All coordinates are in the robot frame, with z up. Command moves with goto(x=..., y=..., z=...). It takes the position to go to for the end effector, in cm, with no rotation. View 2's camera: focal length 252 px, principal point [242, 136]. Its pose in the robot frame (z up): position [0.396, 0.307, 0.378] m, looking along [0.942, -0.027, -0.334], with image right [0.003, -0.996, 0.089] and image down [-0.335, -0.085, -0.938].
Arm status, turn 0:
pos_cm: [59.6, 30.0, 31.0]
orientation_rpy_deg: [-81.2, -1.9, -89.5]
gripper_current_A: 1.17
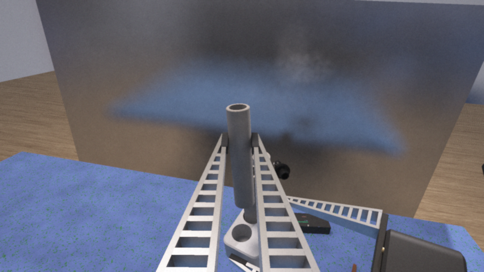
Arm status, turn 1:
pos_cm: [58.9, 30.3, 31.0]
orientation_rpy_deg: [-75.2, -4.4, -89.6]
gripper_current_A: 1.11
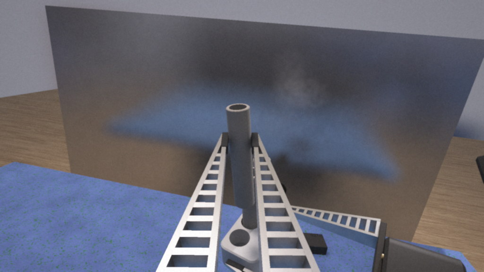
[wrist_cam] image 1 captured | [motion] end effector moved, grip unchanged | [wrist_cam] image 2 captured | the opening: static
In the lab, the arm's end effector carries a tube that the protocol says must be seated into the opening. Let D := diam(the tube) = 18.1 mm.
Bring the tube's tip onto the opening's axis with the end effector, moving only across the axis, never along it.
goto(x=59.2, y=30.9, z=31.0)
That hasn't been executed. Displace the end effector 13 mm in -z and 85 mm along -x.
goto(x=50.4, y=30.3, z=29.7)
